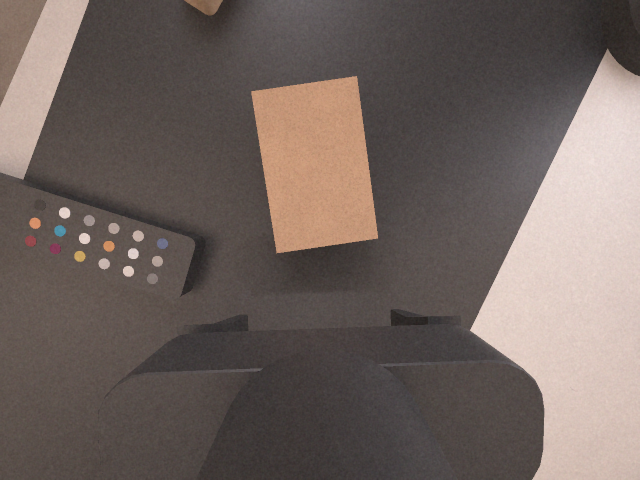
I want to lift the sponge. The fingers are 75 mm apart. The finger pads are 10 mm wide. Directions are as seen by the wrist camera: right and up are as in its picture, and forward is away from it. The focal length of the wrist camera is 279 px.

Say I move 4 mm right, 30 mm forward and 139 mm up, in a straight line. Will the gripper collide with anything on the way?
Yes.

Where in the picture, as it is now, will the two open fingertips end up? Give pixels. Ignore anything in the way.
(266, 88) and (384, 85)

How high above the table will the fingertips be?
14 mm
